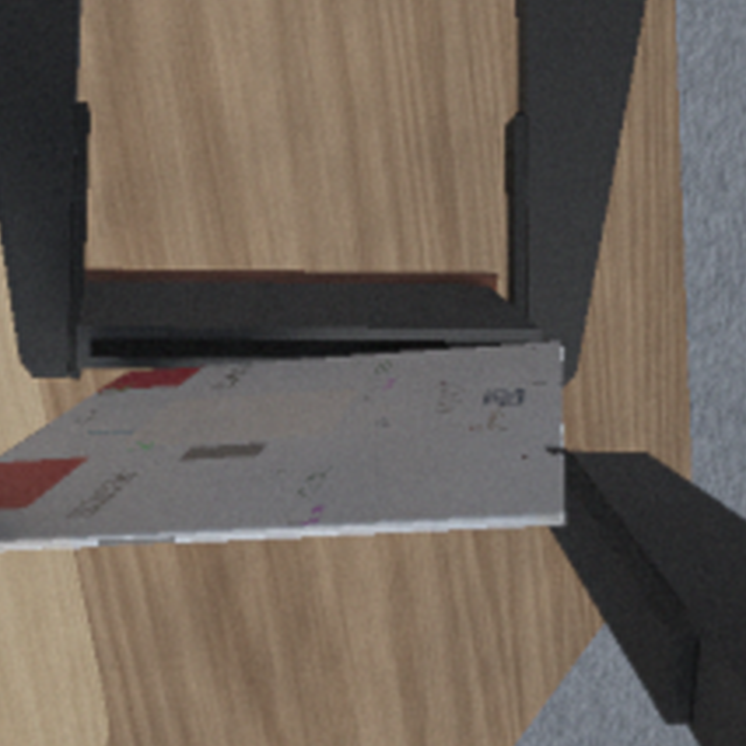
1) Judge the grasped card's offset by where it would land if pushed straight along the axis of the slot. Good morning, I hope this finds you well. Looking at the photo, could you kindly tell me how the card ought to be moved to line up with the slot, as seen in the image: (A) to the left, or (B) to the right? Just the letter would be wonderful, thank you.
A

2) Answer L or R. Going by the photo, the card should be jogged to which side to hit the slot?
L

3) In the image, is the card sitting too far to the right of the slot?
Yes

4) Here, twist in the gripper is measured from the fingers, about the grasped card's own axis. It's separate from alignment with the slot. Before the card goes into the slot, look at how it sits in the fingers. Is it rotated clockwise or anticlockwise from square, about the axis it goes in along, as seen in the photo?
It's rotated anticlockwise from square.

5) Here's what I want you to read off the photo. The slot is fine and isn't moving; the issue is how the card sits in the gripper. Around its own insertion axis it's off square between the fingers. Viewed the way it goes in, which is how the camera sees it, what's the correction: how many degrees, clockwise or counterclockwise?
7 degrees clockwise

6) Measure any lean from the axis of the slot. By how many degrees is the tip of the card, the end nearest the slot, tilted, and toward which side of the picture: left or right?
13° to the right

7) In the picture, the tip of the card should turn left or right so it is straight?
left

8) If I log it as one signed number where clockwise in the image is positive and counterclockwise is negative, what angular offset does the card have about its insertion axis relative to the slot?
-7°

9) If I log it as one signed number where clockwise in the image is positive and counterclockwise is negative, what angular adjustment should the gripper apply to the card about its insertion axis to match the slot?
7°

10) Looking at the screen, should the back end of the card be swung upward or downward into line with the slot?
downward
